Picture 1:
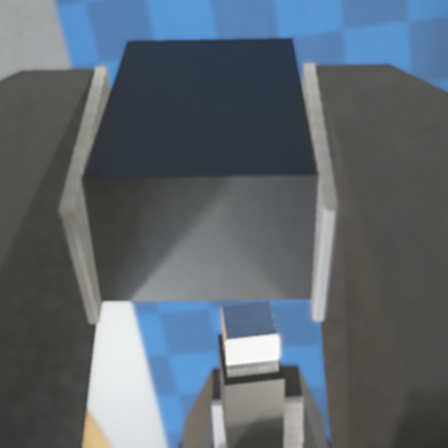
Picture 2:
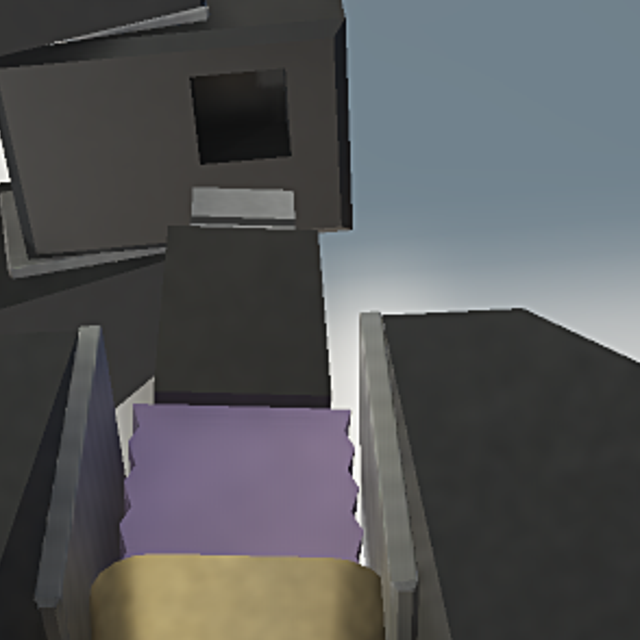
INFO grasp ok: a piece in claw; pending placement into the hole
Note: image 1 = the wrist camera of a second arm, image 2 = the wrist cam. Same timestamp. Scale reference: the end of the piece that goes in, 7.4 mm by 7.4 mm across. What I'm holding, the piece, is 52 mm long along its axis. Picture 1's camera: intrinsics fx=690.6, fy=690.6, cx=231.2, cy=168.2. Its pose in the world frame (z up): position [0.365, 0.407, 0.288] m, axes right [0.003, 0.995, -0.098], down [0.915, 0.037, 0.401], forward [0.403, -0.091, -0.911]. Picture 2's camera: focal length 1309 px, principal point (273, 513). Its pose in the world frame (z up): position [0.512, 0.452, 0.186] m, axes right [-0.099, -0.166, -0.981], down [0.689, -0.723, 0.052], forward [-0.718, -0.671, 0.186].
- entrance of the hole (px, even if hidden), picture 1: (233, 186)
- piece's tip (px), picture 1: (248, 319)
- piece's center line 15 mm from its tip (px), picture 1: (250, 391)
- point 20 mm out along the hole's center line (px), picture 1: (236, 301)
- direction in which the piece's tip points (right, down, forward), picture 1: [-0.03, -0.86, -0.51]
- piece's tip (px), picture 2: (241, 231)
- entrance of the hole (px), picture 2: (241, 117)
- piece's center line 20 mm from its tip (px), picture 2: (241, 385)
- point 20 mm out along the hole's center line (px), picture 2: (251, 230)
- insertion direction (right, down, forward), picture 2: [-0.05, -0.67, 0.74]
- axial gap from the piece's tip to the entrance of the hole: 2.3 cm
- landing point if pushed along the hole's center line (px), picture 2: (232, 99)
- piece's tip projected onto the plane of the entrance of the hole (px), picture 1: (247, 188)

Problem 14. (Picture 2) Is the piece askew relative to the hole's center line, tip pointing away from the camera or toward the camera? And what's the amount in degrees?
1° away

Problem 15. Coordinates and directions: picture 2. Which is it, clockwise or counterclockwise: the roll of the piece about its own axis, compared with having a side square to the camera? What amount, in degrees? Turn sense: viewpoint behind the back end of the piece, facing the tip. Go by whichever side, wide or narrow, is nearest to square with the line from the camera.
1° clockwise

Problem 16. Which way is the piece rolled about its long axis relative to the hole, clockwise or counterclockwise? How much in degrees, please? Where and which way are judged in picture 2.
7° clockwise

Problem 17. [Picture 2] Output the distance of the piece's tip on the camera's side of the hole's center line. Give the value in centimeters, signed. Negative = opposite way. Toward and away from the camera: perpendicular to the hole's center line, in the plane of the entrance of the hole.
+0.2

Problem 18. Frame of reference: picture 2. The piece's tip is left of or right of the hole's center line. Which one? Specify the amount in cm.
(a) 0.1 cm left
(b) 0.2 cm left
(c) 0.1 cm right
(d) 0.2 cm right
a

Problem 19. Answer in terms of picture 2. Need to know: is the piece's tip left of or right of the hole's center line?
left

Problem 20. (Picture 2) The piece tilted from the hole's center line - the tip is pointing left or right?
right

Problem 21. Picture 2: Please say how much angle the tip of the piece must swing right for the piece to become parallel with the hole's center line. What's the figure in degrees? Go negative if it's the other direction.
-2

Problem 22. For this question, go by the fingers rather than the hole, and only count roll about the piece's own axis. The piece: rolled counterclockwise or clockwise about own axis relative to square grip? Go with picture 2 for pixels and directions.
clockwise

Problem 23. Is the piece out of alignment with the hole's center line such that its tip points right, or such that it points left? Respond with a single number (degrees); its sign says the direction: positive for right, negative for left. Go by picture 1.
-1
